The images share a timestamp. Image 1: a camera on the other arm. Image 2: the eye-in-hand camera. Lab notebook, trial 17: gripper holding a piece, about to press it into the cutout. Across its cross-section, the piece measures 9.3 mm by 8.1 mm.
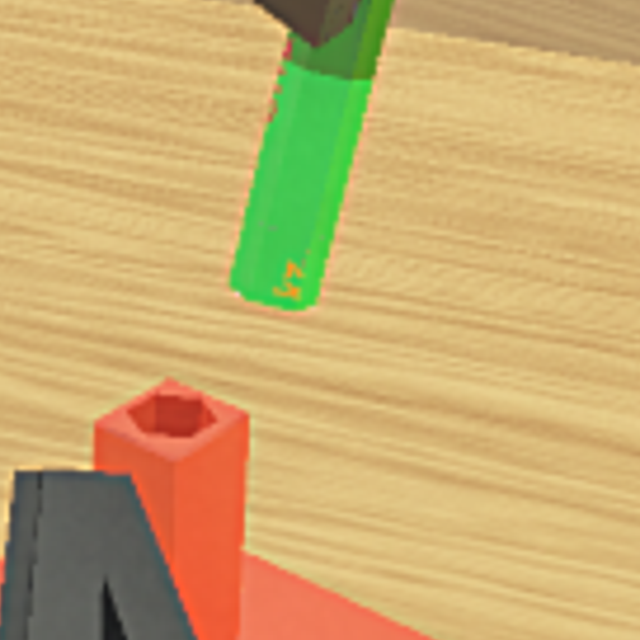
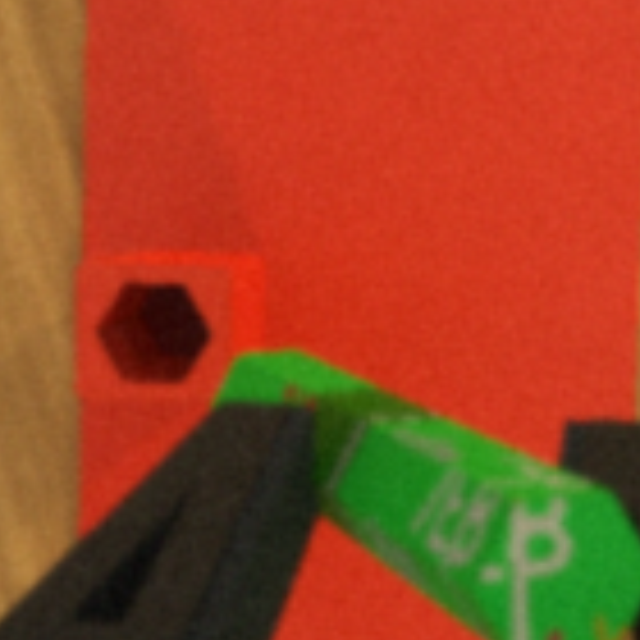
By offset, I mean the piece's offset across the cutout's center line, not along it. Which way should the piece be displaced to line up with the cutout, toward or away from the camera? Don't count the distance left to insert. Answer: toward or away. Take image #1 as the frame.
toward
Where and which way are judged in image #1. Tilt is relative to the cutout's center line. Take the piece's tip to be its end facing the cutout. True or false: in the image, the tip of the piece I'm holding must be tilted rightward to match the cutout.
True
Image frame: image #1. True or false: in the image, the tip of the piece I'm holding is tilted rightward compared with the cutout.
False
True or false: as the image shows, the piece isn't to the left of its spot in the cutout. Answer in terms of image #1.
True
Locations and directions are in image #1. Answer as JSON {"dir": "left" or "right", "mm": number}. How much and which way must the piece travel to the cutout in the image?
{"dir": "left", "mm": 9.6}
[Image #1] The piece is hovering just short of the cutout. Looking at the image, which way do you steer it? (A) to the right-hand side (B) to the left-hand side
B
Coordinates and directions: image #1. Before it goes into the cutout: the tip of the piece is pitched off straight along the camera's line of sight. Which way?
Toward the lens
